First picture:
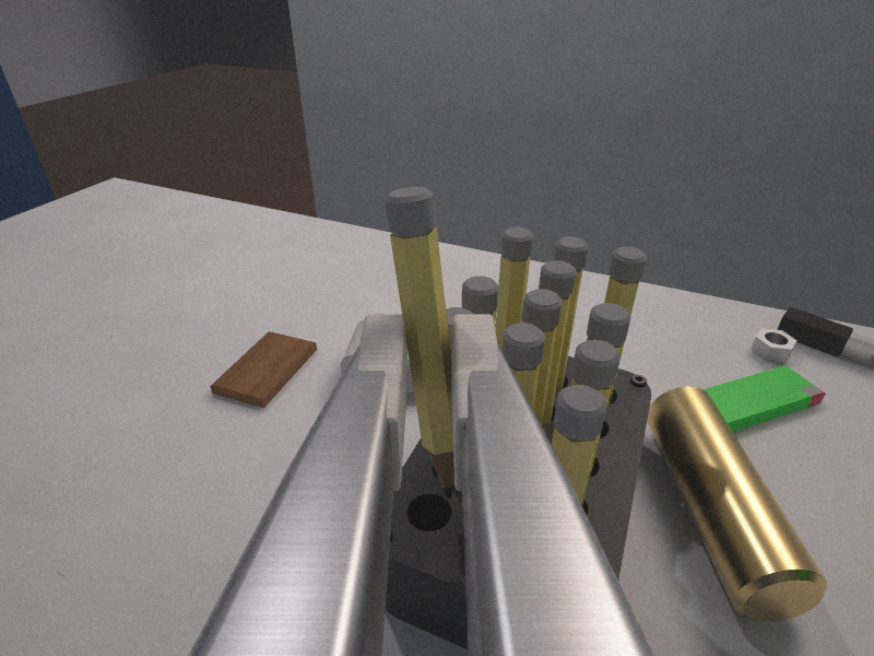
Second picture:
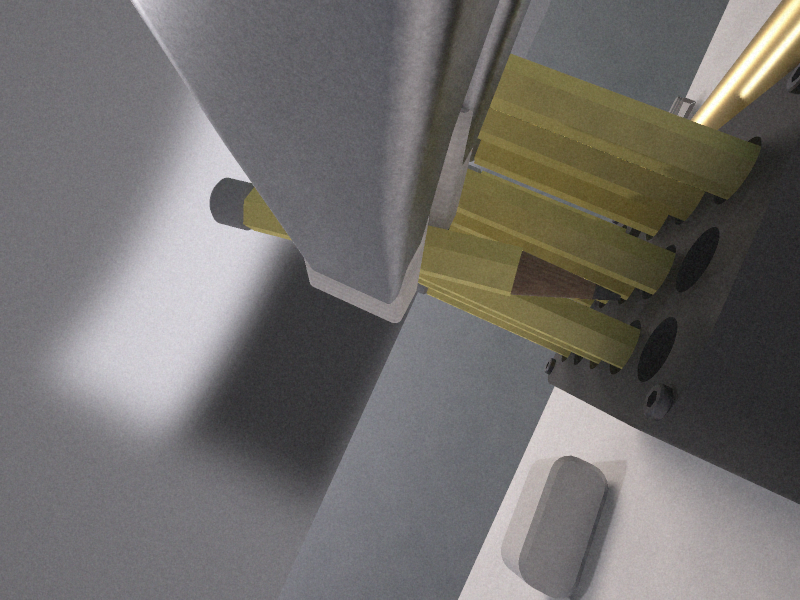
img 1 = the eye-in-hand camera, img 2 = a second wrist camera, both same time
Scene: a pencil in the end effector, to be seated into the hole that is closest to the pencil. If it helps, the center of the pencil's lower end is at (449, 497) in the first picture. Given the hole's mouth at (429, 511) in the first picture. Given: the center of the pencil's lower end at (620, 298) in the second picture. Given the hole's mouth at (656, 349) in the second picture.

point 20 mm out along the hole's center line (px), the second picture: (553, 304)
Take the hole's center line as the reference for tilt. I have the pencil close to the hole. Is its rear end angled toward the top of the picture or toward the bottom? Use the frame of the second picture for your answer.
Bottom
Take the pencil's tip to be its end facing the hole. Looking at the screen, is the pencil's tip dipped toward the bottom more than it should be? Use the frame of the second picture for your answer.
No
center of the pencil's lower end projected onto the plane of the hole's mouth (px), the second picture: (669, 319)
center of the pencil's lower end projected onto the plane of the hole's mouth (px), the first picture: (448, 518)
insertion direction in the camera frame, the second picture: [0.90, 0.41, -0.13]
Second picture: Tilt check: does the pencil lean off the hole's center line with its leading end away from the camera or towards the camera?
towards
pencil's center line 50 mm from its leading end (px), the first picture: (428, 340)
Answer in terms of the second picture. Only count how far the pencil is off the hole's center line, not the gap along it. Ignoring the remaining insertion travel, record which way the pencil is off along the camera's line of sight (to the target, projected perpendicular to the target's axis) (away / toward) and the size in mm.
Away, 1 mm
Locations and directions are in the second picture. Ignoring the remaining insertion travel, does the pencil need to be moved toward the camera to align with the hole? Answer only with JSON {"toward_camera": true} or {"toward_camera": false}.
{"toward_camera": true}
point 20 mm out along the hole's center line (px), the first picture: (428, 465)
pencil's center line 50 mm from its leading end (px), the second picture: (370, 236)
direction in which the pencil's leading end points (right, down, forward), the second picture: [0.94, 0.26, -0.21]
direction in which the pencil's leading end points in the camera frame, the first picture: [0.11, 0.89, 0.45]
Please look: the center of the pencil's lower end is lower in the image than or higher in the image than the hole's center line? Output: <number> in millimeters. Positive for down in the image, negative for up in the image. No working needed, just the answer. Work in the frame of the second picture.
-6
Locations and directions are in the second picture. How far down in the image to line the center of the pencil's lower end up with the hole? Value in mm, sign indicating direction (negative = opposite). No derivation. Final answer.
6
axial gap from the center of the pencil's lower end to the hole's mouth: 9 mm
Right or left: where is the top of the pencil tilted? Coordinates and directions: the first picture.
left
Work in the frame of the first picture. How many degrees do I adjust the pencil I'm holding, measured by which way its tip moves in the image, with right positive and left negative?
-6°
